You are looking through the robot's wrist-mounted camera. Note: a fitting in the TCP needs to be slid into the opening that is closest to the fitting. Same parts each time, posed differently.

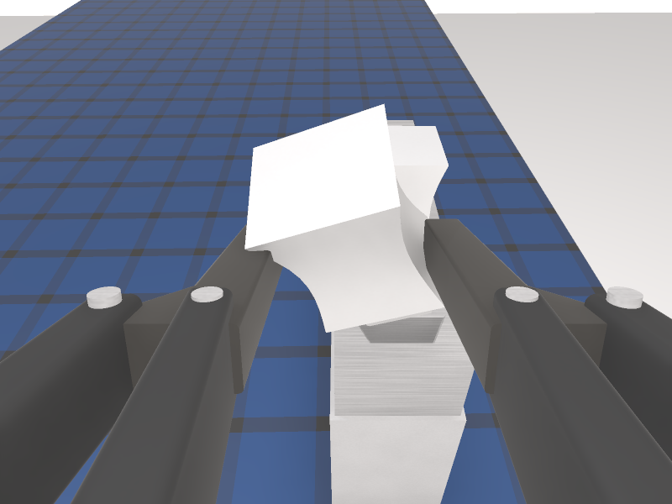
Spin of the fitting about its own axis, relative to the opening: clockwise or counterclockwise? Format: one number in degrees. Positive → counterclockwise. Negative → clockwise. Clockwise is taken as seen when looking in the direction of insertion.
0

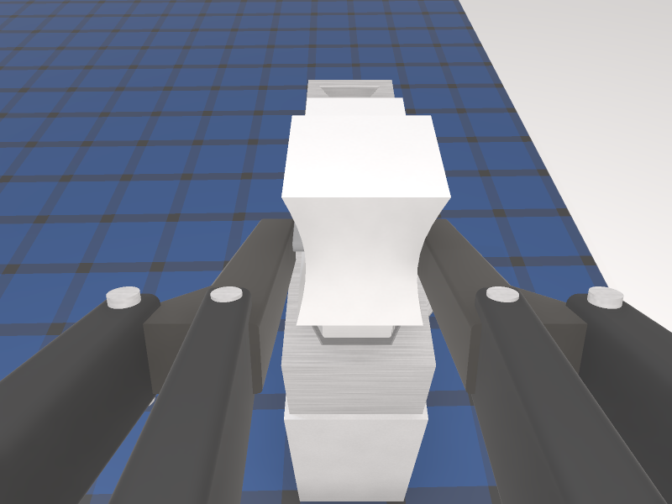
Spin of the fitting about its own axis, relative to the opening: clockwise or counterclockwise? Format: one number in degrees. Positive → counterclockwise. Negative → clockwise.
0

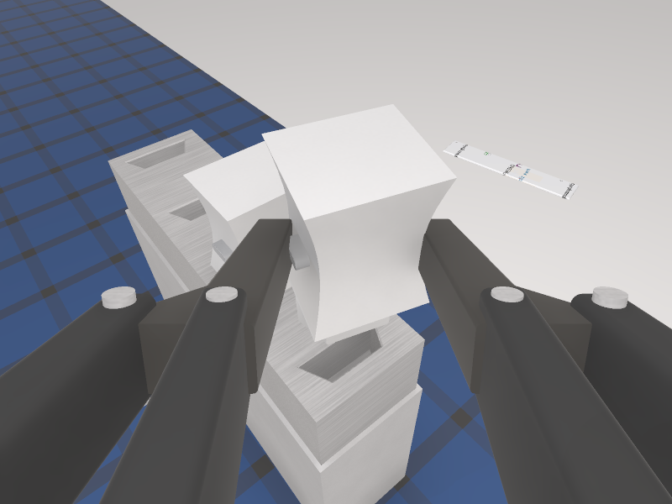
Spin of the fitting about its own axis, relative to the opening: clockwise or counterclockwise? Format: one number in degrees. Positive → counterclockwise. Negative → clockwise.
-17

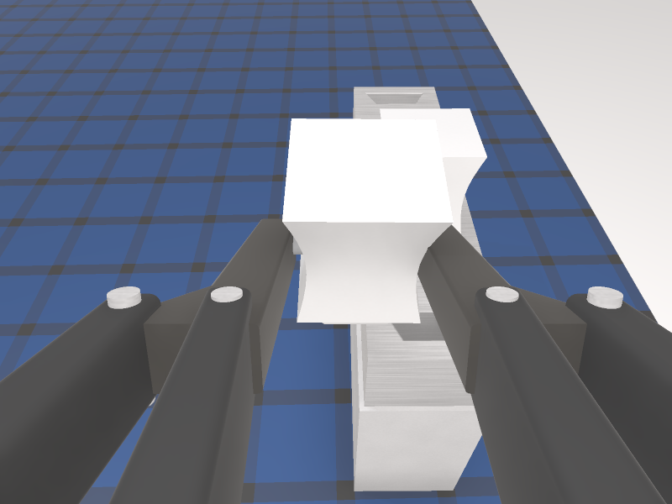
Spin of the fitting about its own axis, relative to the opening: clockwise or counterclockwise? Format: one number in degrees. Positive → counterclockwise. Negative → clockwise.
0
